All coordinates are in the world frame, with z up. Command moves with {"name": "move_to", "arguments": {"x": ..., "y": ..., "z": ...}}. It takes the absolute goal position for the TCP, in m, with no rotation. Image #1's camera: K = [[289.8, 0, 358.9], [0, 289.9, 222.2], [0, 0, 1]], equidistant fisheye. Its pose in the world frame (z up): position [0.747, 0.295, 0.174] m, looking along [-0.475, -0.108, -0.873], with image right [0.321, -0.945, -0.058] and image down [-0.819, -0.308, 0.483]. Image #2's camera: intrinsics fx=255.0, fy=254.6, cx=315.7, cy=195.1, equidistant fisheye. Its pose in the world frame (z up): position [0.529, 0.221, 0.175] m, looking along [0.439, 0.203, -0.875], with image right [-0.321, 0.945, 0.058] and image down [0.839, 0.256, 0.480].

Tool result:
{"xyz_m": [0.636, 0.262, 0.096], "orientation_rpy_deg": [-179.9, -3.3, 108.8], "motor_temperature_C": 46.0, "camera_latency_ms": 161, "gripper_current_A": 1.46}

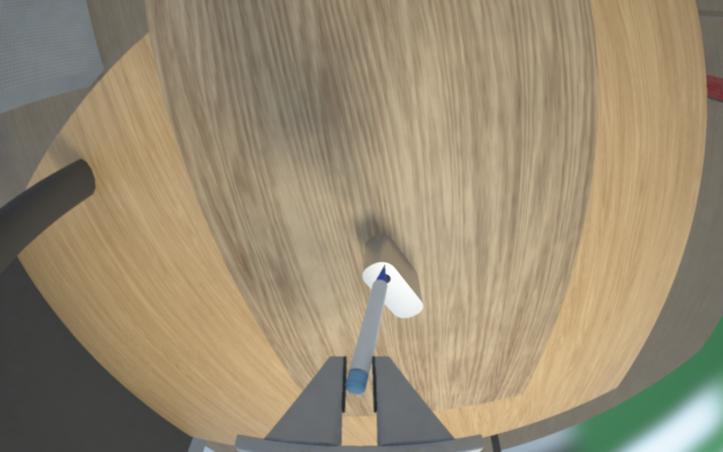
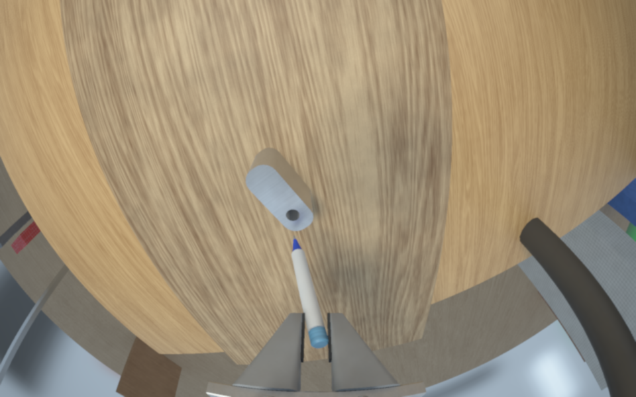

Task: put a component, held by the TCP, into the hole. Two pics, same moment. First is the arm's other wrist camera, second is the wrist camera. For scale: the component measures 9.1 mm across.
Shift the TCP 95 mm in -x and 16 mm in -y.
{"name": "move_to", "arguments": {"x": 0.541, "y": 0.246, "z": 0.096}}
